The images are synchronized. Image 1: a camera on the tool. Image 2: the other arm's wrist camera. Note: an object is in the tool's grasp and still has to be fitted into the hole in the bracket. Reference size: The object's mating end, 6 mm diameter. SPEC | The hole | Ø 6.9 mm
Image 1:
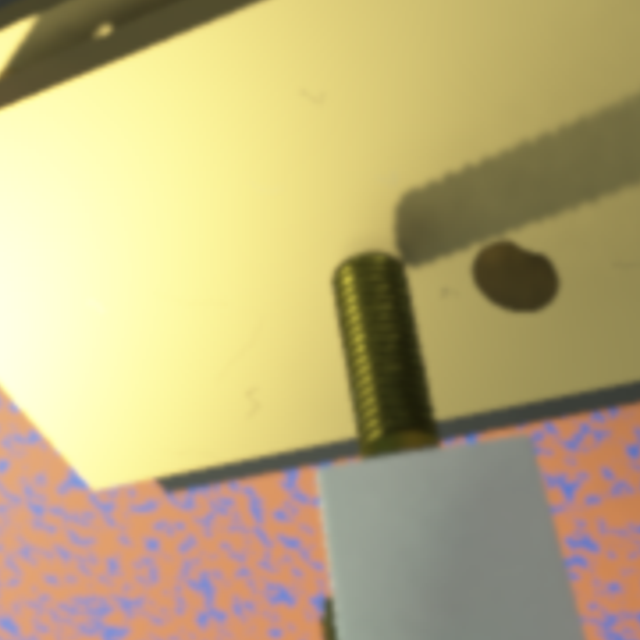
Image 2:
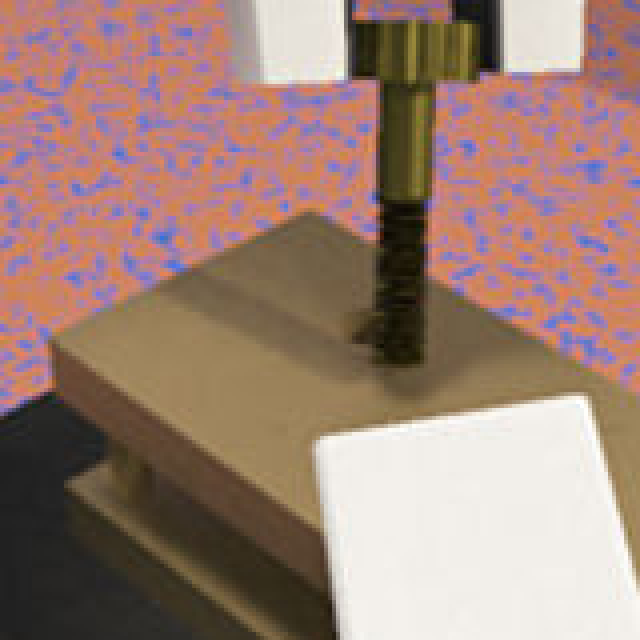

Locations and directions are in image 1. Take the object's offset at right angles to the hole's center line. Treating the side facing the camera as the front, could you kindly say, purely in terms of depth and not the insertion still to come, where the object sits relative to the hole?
Behind it
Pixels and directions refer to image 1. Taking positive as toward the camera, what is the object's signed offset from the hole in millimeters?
-4 mm
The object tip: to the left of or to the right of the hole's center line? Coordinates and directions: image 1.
left
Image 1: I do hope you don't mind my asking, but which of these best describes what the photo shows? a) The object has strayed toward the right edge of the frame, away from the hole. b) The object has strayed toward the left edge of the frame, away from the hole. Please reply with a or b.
b
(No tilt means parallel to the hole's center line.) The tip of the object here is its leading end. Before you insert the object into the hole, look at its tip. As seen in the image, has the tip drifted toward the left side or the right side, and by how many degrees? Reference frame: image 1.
The left side, 27 degrees
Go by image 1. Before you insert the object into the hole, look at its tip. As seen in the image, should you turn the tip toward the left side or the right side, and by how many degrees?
The right side, 27 degrees
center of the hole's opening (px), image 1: (515, 277)
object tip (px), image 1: (368, 276)
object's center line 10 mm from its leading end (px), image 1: (387, 378)
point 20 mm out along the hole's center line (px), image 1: (439, 463)
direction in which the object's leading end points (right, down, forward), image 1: [-0.16, -0.83, 0.53]
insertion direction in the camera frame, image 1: [0.29, -0.73, 0.62]
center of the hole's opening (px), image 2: (367, 326)
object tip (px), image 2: (398, 365)
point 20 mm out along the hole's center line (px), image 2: (368, 165)
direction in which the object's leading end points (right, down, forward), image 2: [-0.04, 0.98, 0.21]
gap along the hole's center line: 2 mm
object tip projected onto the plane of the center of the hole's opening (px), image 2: (397, 384)
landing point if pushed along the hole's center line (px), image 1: (378, 256)
